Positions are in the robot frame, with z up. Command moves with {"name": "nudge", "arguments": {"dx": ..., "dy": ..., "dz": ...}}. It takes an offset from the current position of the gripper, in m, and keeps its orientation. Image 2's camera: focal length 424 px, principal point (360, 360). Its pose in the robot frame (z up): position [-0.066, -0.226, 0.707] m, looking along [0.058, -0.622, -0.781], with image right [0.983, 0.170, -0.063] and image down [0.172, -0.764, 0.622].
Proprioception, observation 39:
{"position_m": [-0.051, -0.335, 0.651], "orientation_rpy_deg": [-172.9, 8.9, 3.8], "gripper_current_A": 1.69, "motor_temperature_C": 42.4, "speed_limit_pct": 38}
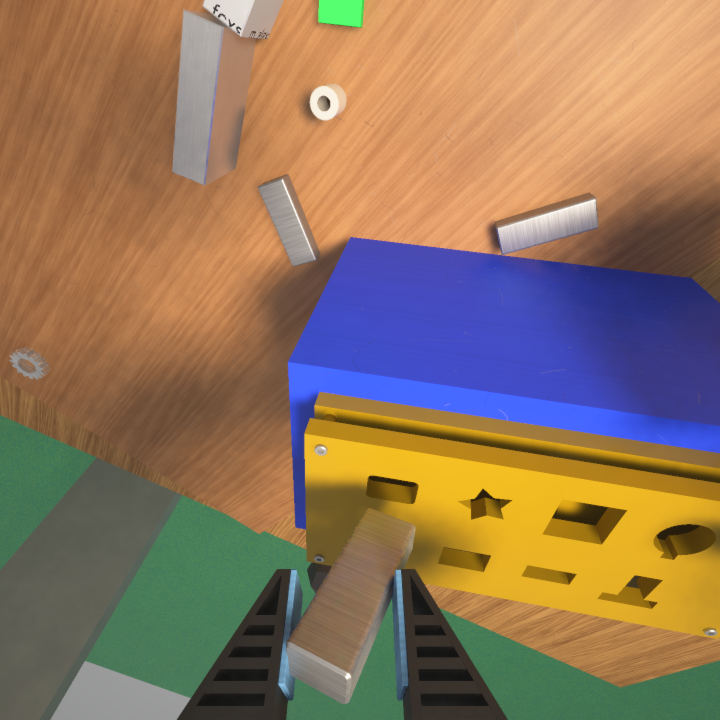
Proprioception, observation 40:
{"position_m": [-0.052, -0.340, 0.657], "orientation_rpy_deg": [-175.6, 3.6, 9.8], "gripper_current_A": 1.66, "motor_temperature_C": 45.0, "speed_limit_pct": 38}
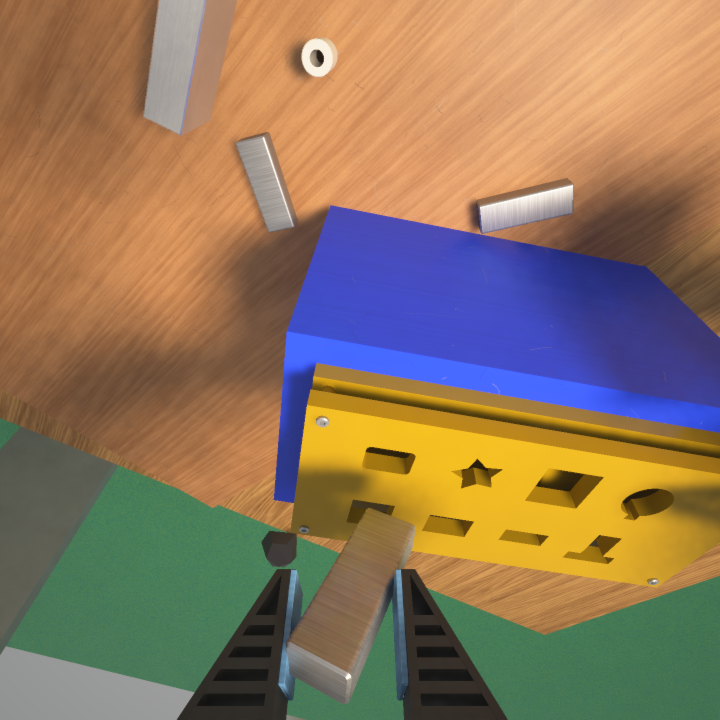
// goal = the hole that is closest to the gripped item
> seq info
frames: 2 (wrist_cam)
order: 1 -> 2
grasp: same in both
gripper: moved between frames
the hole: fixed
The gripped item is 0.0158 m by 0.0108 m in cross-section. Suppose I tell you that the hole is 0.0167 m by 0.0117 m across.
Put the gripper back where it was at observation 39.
{"name": "nudge", "arguments": {"dx": 0.001, "dy": 0.005, "dz": -0.006}}
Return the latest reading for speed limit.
38%
